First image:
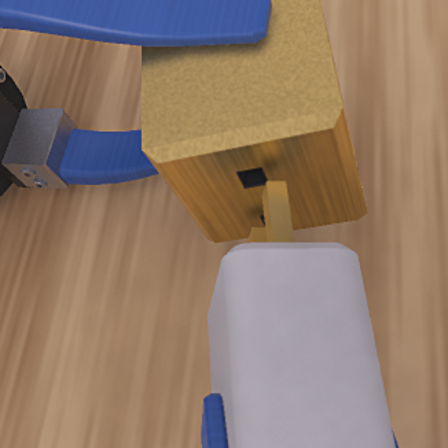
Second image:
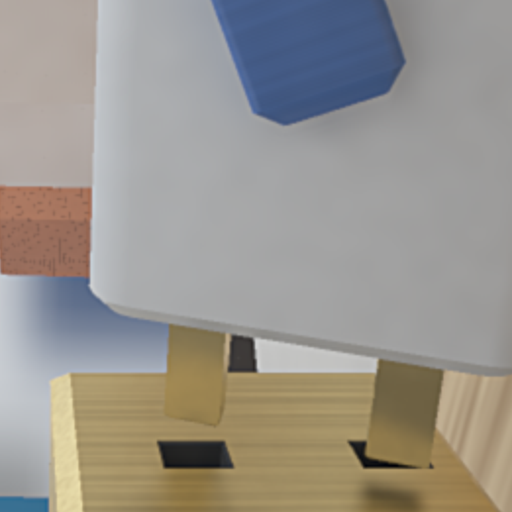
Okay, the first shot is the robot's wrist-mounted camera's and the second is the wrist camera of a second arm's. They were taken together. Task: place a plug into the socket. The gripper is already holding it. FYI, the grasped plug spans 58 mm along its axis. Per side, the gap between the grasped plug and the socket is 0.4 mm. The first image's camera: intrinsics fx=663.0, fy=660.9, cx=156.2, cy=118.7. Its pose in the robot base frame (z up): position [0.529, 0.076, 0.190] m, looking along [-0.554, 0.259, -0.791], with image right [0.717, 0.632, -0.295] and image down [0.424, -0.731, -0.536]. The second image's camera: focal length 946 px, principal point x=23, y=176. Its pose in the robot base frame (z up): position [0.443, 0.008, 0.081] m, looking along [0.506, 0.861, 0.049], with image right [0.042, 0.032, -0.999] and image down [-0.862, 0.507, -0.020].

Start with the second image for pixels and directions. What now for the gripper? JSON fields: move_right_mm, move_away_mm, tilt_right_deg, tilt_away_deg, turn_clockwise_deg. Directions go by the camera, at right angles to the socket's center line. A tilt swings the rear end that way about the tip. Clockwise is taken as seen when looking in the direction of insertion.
{"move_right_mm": 0.2, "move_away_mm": 0.1, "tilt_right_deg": 0, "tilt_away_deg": 0, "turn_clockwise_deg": -21}
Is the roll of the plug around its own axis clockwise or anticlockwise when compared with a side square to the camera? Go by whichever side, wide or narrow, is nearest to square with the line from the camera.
clockwise
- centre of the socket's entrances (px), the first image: x=264, y=200
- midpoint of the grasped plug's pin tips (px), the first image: x=265, y=210
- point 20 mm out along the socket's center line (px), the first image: x=274, y=286
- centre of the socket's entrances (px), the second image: x=292, y=454
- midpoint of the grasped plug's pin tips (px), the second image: x=291, y=434
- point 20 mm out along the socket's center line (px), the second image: x=307, y=291
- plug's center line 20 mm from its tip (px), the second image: x=309, y=269
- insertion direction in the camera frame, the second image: [0.00, 0.96, 0.29]
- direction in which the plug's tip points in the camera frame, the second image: [-0.01, 0.95, 0.30]
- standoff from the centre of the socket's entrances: 3 mm
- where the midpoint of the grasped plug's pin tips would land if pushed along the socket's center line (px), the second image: x=289, y=454
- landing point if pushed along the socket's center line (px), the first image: x=264, y=200
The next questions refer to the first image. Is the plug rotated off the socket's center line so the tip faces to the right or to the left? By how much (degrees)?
0.2 degrees right
